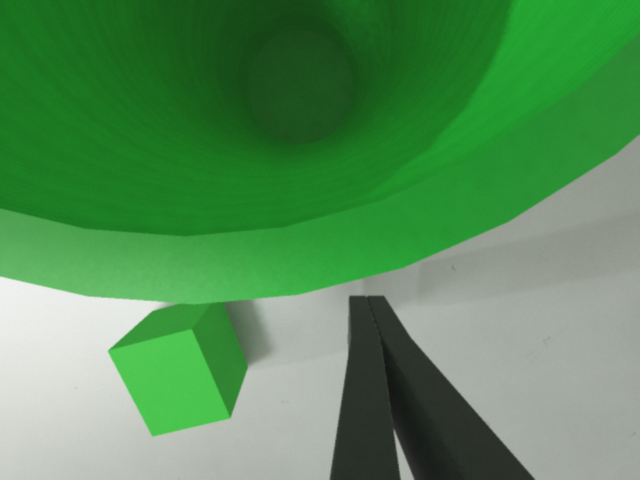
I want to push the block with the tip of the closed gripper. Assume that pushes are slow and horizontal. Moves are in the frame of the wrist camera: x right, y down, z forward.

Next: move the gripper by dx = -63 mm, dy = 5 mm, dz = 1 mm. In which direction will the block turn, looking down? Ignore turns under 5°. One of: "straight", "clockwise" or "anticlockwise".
anticlockwise

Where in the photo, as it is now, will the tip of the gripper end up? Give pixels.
(197, 330)

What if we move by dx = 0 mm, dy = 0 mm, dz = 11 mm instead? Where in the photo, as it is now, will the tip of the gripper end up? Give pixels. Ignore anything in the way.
(361, 311)

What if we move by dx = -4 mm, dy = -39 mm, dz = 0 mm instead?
(354, 214)
